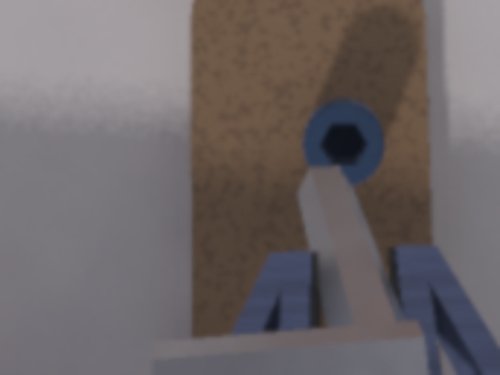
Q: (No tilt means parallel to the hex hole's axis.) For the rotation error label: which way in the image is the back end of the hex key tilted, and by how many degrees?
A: Right, 6°
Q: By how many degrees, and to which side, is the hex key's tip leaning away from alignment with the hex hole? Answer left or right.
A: 6 degrees, left
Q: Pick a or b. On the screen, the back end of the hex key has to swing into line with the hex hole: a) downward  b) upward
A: b
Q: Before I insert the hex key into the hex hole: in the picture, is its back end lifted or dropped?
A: Dropped
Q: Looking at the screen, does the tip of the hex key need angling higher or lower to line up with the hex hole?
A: Lower
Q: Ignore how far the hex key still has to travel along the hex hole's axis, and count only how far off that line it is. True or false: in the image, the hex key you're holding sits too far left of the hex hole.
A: True
